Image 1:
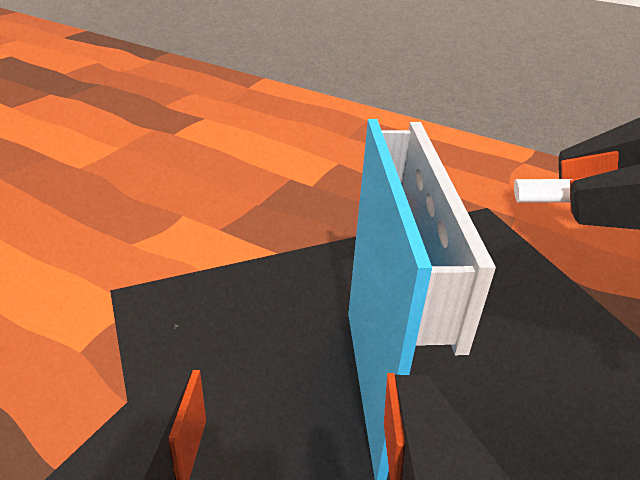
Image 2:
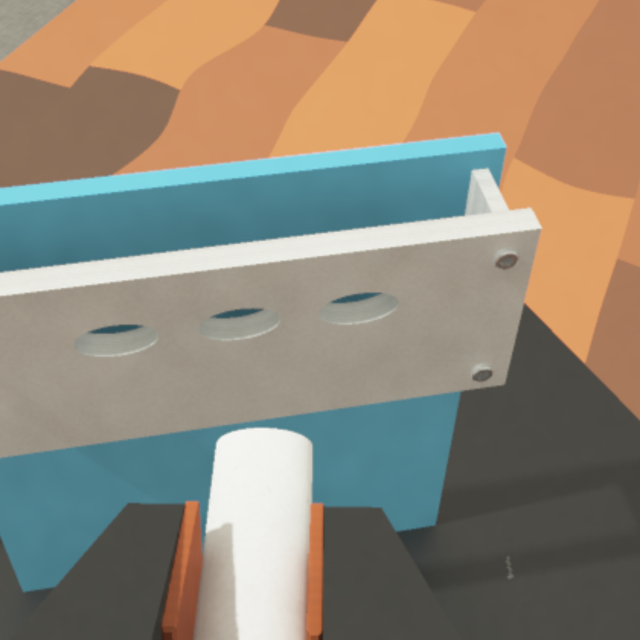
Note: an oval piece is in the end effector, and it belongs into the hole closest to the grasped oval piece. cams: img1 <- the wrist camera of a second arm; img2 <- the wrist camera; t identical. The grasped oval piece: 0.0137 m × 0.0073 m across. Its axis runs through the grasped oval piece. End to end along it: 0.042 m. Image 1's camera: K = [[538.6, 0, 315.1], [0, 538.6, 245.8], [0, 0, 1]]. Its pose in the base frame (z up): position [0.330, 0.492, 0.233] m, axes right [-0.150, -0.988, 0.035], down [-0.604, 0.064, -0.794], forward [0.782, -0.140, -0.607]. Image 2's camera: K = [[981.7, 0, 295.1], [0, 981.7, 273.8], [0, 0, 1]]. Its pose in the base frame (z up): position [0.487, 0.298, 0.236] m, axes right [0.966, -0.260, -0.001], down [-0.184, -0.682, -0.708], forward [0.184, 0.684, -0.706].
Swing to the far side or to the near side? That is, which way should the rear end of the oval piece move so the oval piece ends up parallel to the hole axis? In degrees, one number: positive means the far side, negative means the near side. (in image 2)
8
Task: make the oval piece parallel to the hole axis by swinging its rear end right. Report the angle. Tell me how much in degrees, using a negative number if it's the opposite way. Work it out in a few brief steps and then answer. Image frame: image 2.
Leading end at [264, 446]
20 mm back along its center line: [256, 565]
If it were straight, that would be at [288, 573]
The difference has a component of 30.4 px left
At about 7.91 px/mm, that's 30.4 / 7.91 = 3.8 mm
Its rear end leans asin(3.8 / 20) = 11° that way, so its leading end points right
=> 11
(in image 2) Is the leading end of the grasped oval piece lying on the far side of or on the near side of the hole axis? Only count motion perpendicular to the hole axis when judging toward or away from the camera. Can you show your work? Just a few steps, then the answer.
Image 2: leading end at [264, 446], hole at [239, 324]
Image 1: leading end at [516, 190], hole at [442, 204]
Let g be the gap along the axis, d the offset away from image 2's camera, and s the offset to the right in image 2
s ≈ 0.3 mm
In image 2 it looks 17.6 mm out along the axis: 0.74 g + 0.67 d = 17.6
In image 1 it looks 29.5 mm out along the axis: 0.95 g - 0.18 d - 0.24 s = 29.5
Solving: g = 29.9 mm, d = -6.7 mm
=> near side
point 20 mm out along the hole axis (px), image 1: [489, 204]
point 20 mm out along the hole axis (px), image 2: [257, 419]
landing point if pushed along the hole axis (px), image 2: [236, 297]
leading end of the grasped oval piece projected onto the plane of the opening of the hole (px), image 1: [445, 191]
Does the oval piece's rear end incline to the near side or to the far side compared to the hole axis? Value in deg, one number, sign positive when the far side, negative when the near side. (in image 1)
-14
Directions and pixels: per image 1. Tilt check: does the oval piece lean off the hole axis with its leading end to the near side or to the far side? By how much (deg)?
14° to the far side
